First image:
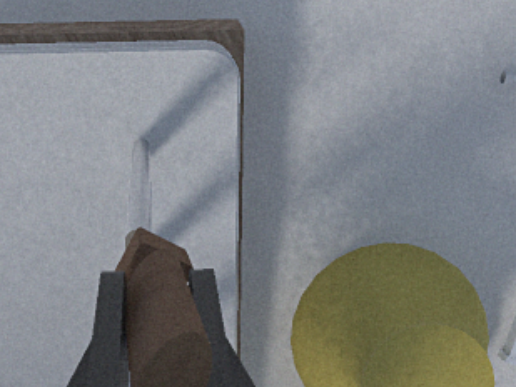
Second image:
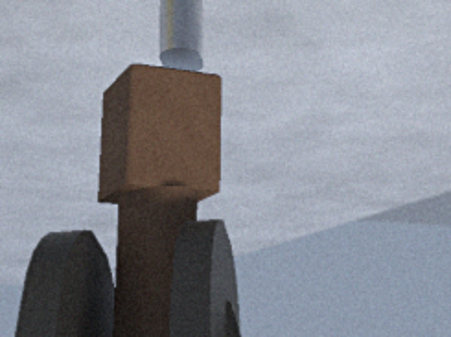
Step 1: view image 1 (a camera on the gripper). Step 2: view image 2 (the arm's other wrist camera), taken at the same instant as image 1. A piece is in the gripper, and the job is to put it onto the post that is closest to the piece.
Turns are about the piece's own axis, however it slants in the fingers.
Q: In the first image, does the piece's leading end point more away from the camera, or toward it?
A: away

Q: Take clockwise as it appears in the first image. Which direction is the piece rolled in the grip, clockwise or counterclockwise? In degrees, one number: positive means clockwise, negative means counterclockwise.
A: 29

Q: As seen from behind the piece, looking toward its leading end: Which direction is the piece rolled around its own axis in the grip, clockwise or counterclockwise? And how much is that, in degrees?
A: clockwise, 29°
